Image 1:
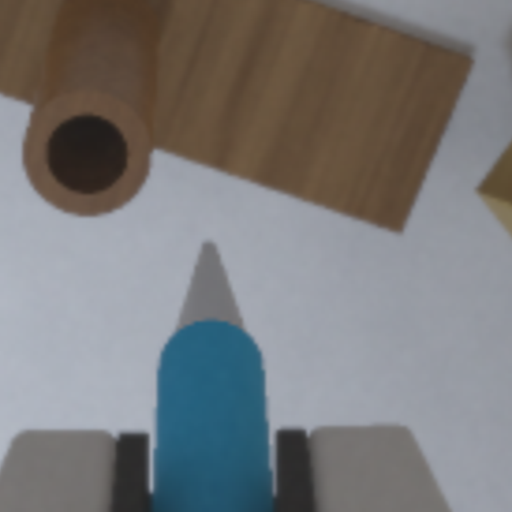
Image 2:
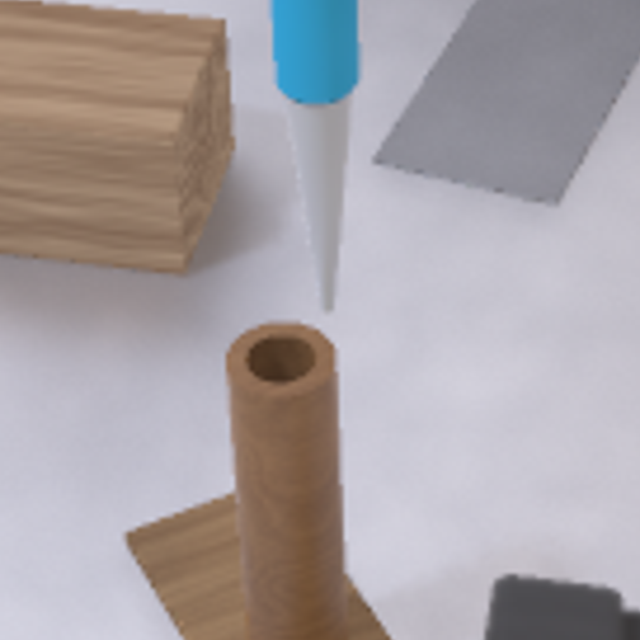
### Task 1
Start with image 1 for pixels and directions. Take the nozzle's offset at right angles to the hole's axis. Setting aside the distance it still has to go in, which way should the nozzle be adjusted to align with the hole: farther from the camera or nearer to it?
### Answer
Nearer
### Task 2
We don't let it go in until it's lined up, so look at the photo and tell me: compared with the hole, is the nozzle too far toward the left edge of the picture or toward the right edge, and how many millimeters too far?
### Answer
Toward the right edge, 13.7 mm
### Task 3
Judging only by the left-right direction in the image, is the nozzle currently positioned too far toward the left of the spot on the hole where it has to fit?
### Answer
No
